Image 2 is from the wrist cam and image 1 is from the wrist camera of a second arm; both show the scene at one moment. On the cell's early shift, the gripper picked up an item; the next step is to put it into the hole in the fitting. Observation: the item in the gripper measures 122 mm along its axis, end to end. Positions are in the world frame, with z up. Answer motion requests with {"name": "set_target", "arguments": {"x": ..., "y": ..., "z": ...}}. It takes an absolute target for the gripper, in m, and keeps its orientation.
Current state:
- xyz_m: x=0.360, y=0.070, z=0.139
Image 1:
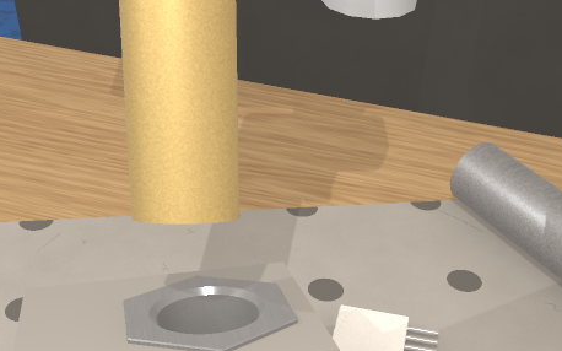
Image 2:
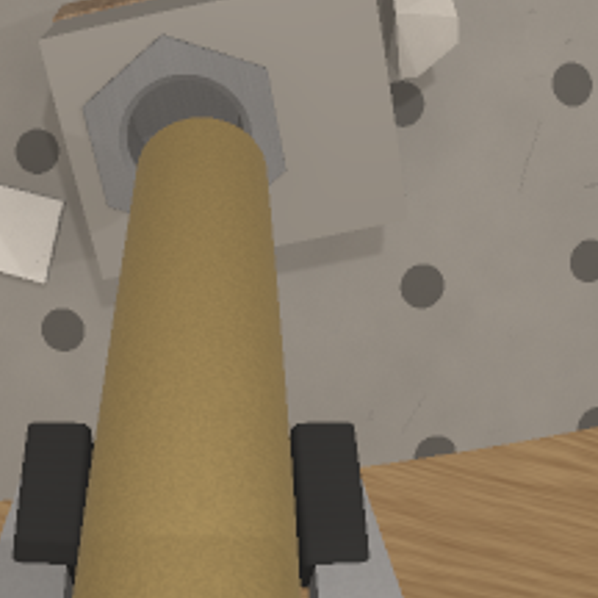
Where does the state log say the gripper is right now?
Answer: x=0.360, y=0.070, z=0.139
